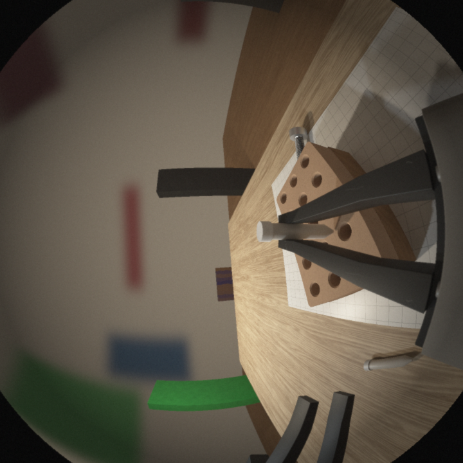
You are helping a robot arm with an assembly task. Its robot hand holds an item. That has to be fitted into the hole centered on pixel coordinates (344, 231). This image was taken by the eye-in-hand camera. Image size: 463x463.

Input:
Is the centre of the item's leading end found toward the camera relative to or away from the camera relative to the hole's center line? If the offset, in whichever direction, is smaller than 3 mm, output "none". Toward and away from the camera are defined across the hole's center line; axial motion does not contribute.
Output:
Away

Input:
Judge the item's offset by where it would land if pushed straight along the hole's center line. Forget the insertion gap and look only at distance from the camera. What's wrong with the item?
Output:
Too far from the camera.

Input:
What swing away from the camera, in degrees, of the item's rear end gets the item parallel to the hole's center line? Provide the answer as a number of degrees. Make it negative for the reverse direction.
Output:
-6

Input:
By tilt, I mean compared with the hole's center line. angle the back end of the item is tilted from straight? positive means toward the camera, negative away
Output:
-6°

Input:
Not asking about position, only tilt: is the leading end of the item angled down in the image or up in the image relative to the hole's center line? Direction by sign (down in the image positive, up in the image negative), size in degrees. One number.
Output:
0

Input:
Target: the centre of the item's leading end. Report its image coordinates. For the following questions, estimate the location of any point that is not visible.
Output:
(332, 231)

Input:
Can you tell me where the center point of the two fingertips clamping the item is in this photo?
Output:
(287, 231)

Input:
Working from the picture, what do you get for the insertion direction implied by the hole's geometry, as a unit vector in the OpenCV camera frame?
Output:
[0.97, 0.00, 0.24]

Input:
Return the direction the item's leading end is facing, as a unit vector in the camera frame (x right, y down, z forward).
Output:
[0.99, 0.00, 0.14]

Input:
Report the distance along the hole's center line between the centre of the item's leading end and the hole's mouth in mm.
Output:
2.6 mm

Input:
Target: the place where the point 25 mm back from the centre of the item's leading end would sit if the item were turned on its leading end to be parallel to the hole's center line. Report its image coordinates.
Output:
(315, 231)

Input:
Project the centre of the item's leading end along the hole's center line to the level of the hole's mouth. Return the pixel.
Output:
(334, 231)

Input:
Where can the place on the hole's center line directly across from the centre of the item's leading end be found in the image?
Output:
(342, 231)
